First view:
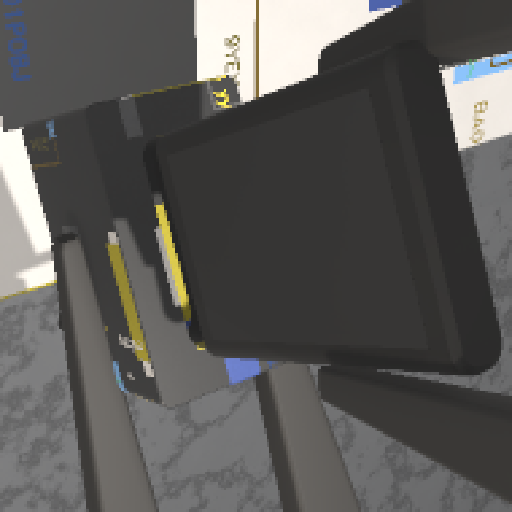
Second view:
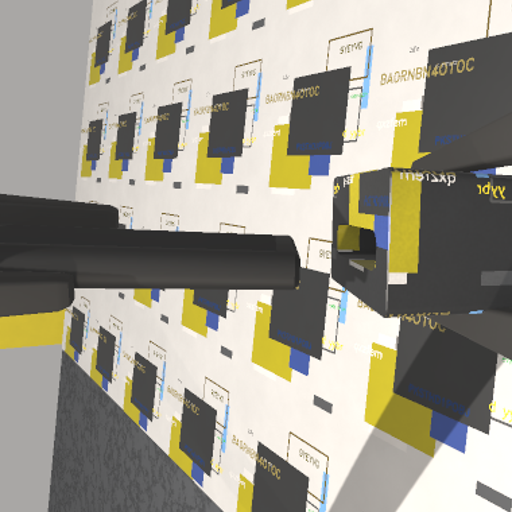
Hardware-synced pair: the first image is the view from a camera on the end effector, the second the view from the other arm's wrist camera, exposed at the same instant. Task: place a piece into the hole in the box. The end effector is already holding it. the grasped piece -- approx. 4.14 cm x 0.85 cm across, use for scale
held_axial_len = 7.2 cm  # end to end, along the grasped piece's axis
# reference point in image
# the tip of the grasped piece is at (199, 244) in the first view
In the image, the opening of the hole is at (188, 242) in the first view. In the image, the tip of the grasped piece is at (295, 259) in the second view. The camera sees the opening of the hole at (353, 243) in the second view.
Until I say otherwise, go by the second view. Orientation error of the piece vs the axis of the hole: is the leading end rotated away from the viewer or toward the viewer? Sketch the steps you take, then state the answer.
Leading end at (295, 259)
50 mm back along its center line: (66, 253)
If it were straight, that would be at (60, 260)
The difference has a component of 5.0 px away from the viewer
At about 1.33 px/mm, that's 5.0 / 1.33 = 3.8 mm
Its tail end leans asin(3.8 / 50) = 4° that way, so its leading end points toward the viewer
=> Toward
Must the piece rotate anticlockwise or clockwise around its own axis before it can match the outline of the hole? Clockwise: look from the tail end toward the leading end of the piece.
Anticlockwise
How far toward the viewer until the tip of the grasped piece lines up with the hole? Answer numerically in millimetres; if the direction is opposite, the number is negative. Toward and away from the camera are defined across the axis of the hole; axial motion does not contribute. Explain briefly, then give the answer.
The second view: leading end at (295, 259), hole at (353, 243)
The first view: leading end at (199, 244), hole at (188, 242)
Let g be the gap along the axis, d the offset away from the second view's camera, and s the offset downward in the second view
s ≈ 4.0 mm
In the second view it looks 14.6 mm out along the axis: 0.97 g + 0.23 d = 14.6
In the first view it looks 0.3 mm across the axis (down is positive): -0.91 d + 0.41 s = 0.3
Solving: g = 14.7 mm, d = 1.5 mm
=> 1.5
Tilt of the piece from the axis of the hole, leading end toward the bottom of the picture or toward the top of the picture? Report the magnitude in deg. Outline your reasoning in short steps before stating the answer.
Leading end at (295, 259)
50 mm back along its center line: (66, 253)
If it were straight, that would be at (60, 260)
The difference has a component of 6.3 px toward the top of the picture
At about 4.52 px/mm, that's 6.3 / 4.52 = 1.4 mm
Its tail end leans asin(1.4 / 50) = 2° that way, so its leading end points toward the bottom of the picture
=> Down, 2°
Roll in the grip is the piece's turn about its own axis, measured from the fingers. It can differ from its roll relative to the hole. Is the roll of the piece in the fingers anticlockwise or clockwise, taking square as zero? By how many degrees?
Anticlockwise, 13°
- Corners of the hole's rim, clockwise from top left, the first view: (138, 141), (183, 130), (235, 337), (193, 353)
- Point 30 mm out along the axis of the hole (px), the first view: (261, 245)
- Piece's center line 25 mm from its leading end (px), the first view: (265, 234)
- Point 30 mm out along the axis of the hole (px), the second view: (231, 242)
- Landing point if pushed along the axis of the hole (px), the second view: (352, 259)
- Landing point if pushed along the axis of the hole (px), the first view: (167, 242)
